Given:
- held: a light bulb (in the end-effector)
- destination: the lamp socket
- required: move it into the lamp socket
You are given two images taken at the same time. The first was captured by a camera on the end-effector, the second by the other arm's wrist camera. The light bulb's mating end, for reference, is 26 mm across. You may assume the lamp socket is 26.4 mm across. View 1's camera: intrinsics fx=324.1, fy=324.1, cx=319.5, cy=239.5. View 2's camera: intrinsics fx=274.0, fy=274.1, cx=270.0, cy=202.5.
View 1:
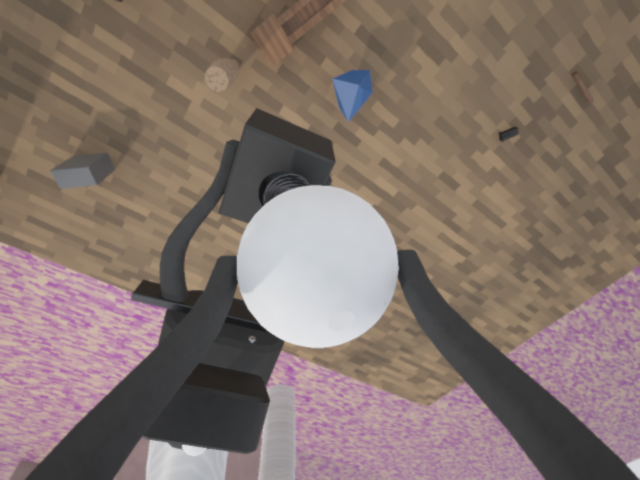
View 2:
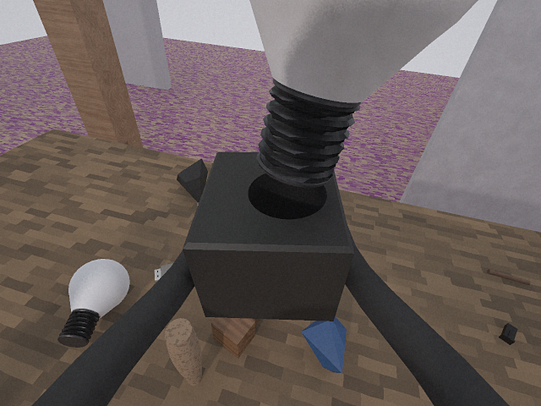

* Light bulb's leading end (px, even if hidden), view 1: (288, 196)
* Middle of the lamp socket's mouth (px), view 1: (283, 195)
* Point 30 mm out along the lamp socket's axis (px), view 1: (279, 223)
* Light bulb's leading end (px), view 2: (293, 167)
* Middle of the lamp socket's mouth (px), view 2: (287, 191)
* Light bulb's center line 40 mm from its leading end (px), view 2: (335, 25)
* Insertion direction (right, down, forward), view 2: [0.01, 0.75, 0.66]
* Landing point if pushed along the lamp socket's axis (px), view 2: (292, 185)
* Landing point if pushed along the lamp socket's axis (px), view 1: (289, 190)
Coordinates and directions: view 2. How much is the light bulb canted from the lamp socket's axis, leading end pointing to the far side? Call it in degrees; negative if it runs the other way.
-6
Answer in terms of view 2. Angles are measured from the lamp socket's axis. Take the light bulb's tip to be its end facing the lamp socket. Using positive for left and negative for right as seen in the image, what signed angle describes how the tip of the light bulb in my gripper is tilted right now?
12°
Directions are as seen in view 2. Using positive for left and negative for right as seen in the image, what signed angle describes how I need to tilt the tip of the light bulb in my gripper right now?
-12°
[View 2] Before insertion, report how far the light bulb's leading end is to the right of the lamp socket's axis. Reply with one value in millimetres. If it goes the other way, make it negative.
1.7
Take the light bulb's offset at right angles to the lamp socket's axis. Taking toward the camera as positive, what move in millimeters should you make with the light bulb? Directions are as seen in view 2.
3.8 mm
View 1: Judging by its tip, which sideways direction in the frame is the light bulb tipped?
Left
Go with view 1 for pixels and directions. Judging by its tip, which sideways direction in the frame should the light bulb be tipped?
Right
